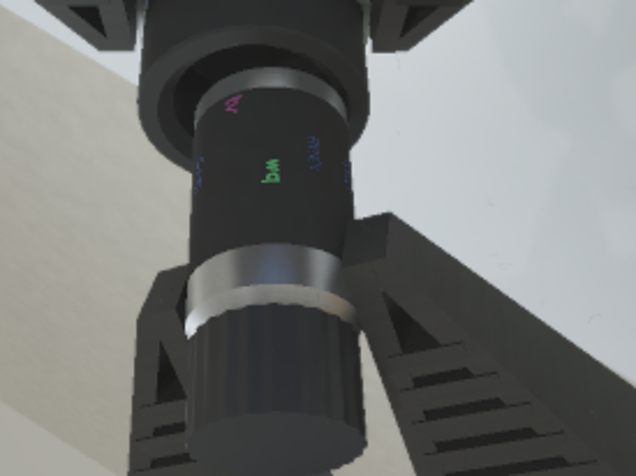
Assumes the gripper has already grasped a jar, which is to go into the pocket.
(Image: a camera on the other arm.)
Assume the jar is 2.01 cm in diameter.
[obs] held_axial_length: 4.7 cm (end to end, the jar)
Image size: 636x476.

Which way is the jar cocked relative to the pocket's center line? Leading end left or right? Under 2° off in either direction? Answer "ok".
ok
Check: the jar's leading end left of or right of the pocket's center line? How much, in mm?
2.3 mm right
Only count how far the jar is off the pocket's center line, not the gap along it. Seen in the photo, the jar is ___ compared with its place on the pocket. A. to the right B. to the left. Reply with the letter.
A
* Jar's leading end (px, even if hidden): (270, 111)
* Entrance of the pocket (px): (253, 116)
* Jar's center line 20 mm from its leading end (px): (272, 234)
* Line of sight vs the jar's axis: 47.3°
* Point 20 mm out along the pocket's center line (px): (254, 239)
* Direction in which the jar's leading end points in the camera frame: [-0.01, -0.85, 0.53]
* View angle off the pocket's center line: 47.6°
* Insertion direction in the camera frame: [-0.01, -0.85, 0.53]
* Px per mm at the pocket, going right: 7.4
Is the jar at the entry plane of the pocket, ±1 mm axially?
Yes
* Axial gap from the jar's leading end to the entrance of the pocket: 0.1 mm
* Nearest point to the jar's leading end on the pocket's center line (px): (253, 117)
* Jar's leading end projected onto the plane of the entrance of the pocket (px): (270, 110)
